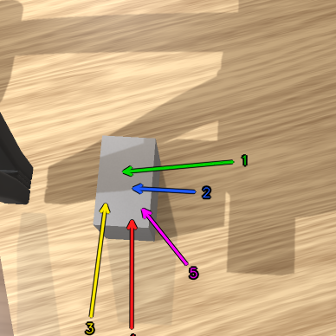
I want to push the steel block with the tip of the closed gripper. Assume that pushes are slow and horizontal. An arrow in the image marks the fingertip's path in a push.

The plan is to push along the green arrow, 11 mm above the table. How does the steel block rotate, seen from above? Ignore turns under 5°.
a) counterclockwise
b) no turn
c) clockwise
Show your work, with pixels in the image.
The push goes from [232, 161] to [124, 171].
In the image, it goes mostly left.
The center of mass is at [129, 191]. Projected to the push's height, it's at [131, 195].
The push's line passes above the center of mass.
Pushing left, above the center of mass, turns it counterclockwise.
Answer: a
